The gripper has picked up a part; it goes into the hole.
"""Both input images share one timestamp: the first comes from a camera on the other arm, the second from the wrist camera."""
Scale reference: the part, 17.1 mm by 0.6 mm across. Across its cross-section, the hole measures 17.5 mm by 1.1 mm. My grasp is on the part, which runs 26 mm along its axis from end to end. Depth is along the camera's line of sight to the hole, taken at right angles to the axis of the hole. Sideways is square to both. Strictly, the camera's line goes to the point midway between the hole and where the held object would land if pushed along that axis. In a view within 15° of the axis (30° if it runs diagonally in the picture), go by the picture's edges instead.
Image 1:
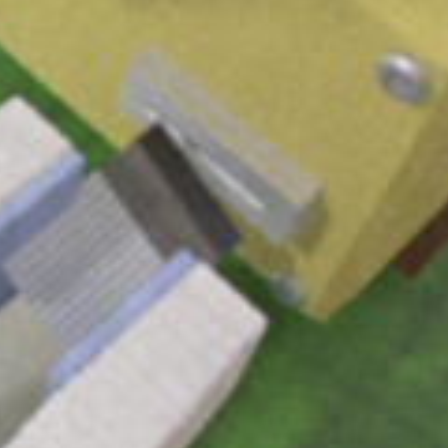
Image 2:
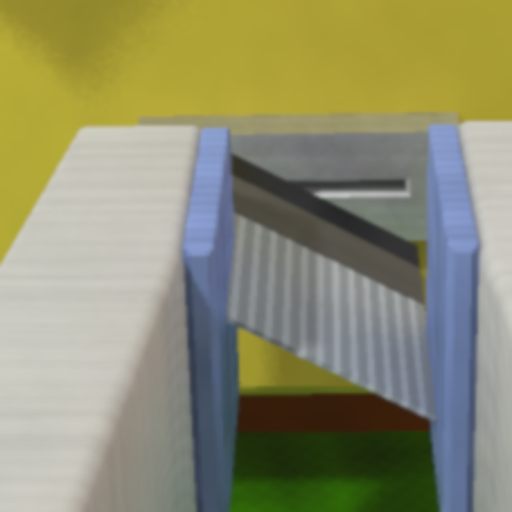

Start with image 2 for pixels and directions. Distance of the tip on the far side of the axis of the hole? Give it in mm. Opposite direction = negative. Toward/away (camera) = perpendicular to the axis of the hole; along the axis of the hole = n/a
0.1

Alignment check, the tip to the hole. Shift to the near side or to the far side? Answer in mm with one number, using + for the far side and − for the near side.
-0.1

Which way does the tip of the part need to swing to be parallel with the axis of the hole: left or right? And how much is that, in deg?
0.0°

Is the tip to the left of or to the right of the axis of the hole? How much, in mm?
2.0 mm right

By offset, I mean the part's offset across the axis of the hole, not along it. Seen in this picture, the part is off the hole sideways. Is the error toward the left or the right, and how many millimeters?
Toward the right, 2.0 mm

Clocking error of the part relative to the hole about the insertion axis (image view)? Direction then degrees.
CW 29.6 deg

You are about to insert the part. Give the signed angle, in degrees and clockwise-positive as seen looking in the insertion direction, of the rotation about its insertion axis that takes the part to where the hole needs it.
-29.6°

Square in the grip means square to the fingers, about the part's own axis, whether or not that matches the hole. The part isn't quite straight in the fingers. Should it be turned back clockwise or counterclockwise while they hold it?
It should be turned back counterclockwise, 29.6 degrees.
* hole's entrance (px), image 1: (203, 155)
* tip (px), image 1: (201, 179)
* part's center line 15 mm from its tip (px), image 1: (109, 259)
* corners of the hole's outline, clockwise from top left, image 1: (148, 105), (261, 202), (259, 206), (147, 110)
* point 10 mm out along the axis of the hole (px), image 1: (143, 206)
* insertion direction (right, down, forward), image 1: [0.74, -0.59, 0.33]
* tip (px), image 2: (322, 202)
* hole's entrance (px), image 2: (298, 188)
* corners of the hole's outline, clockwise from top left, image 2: (190, 183), (406, 181), (406, 192), (190, 195)
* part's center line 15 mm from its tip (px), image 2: (323, 289)
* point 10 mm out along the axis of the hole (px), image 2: (296, 242)
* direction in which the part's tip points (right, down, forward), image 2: [0.03, -0.39, 0.92]
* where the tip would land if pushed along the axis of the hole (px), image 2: (322, 189)
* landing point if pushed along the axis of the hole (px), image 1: (215, 166)
